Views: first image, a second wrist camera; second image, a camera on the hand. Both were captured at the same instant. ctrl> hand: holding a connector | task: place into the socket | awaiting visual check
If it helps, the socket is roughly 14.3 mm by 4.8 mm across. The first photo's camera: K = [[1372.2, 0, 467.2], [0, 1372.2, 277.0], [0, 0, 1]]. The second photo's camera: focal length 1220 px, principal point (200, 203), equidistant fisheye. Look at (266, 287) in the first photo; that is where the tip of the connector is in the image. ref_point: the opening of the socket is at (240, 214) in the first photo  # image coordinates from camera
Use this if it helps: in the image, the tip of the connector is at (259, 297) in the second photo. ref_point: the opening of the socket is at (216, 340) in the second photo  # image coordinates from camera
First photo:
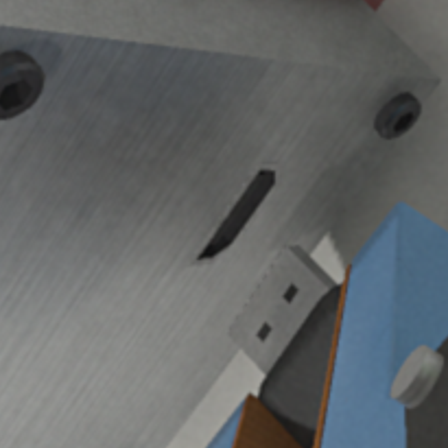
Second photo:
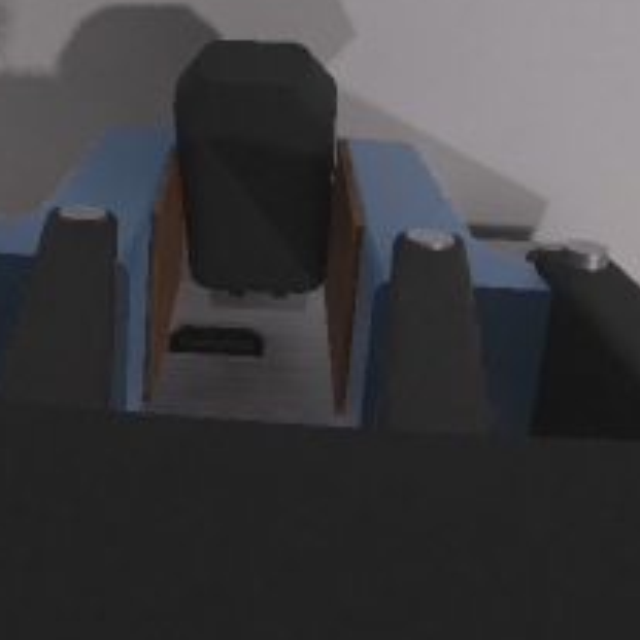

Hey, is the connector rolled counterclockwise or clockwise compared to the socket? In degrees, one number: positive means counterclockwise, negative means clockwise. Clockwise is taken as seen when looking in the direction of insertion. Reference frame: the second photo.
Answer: -1
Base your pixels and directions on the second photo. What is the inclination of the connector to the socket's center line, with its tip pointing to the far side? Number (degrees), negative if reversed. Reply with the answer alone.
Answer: 0
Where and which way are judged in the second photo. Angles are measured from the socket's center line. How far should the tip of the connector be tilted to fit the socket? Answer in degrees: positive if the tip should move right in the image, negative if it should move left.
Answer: -3°
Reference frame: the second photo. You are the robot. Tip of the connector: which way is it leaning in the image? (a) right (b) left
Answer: a
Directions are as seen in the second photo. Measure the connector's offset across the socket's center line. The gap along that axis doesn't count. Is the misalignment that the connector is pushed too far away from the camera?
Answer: Yes
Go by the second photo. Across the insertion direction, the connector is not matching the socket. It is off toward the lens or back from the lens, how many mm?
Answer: Back from the lens, 4 mm.
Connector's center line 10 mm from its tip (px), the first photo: (319, 343)
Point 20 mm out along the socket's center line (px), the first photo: (344, 334)
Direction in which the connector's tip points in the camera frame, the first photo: [-0.68, -0.66, 0.33]
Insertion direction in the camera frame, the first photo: [-0.65, -0.70, 0.32]
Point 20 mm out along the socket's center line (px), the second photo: (218, 265)
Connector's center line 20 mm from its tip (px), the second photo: (258, 216)
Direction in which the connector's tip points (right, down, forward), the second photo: [0.05, 0.61, 0.79]
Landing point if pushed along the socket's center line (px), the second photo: (257, 320)
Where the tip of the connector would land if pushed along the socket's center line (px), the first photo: (234, 250)
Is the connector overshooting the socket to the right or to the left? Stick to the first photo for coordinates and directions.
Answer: left
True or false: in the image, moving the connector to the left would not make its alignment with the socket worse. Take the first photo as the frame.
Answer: False
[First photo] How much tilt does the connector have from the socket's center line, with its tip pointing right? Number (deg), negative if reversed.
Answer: -3
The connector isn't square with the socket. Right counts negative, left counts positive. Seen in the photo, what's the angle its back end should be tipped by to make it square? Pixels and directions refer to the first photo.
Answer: 3°
